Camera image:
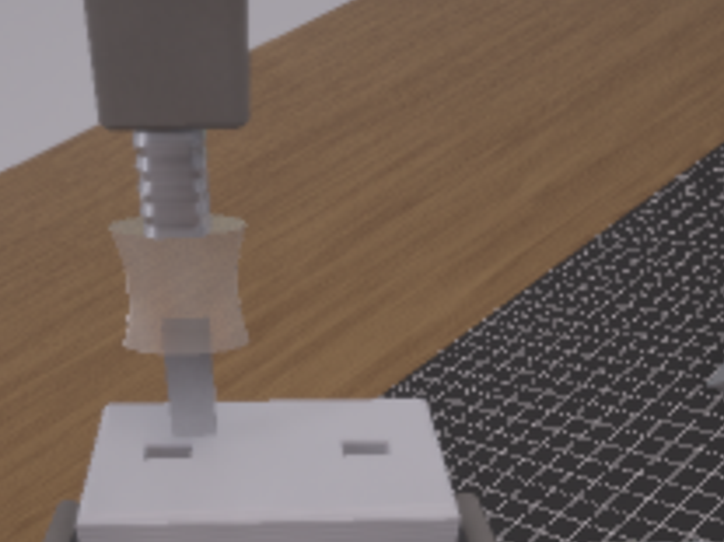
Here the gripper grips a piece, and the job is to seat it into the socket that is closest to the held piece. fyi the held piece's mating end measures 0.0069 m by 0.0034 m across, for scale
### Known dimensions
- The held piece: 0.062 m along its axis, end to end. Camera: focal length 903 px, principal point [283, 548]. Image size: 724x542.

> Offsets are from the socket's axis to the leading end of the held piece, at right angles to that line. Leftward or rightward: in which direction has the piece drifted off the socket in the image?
Rightward
